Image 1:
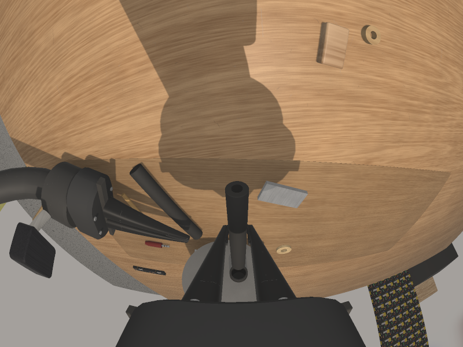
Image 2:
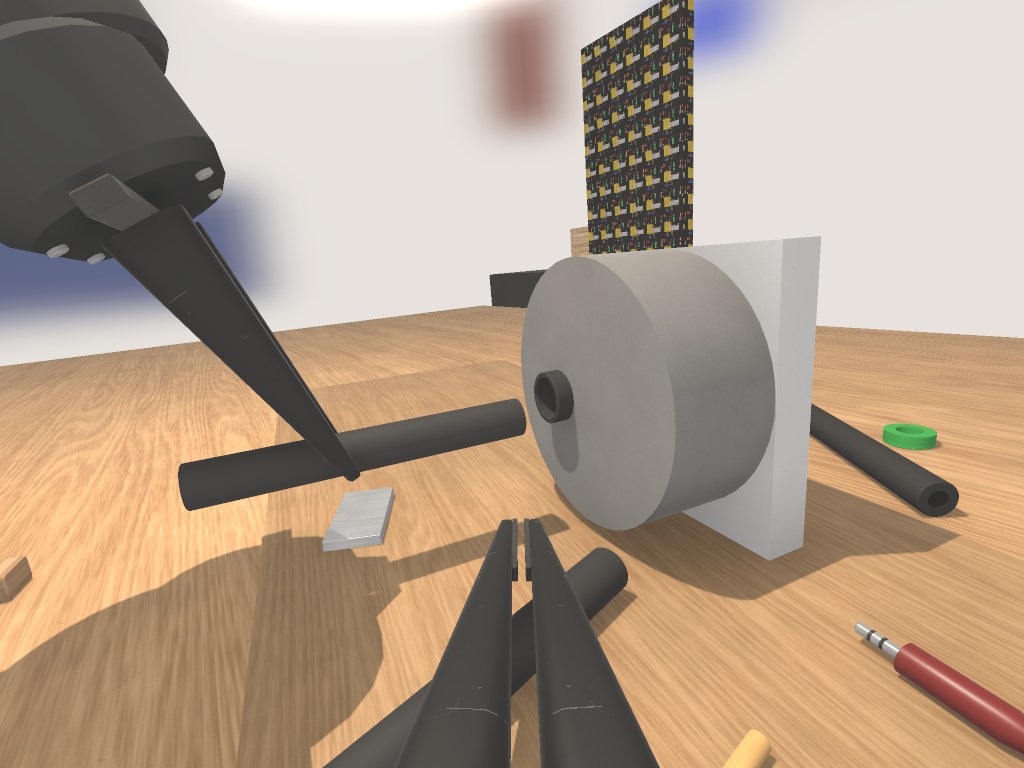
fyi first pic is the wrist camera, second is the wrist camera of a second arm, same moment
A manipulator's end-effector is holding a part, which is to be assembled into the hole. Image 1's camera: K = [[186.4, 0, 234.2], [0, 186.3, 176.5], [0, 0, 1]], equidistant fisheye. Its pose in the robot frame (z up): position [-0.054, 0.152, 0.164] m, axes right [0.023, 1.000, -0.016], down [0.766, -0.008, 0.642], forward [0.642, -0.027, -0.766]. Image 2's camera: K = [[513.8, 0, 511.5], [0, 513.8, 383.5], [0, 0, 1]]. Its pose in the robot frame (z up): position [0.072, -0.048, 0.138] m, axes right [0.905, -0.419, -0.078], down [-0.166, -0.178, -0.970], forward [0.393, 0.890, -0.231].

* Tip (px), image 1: (238, 263)
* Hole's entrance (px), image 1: (238, 272)
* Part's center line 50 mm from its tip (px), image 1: (238, 244)
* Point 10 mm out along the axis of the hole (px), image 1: (238, 269)
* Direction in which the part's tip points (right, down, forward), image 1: [0.02, 0.77, 0.64]
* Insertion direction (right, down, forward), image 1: [0.02, 0.77, 0.64]
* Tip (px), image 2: (517, 416)
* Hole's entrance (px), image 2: (545, 398)
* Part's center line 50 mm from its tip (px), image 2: (406, 440)
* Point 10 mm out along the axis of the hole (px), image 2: (525, 402)
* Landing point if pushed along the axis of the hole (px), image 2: (546, 410)
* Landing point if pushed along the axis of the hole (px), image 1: (238, 268)
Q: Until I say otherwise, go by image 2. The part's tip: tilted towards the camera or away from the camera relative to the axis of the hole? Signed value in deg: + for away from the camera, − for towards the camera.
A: 0
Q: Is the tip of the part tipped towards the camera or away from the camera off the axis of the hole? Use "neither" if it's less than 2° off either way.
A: neither
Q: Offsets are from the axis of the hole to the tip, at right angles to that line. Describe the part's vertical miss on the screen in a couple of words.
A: Too far down
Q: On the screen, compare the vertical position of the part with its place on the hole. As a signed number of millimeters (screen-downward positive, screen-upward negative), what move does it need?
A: -5.6 mm
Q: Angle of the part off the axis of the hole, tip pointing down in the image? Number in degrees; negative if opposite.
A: 0
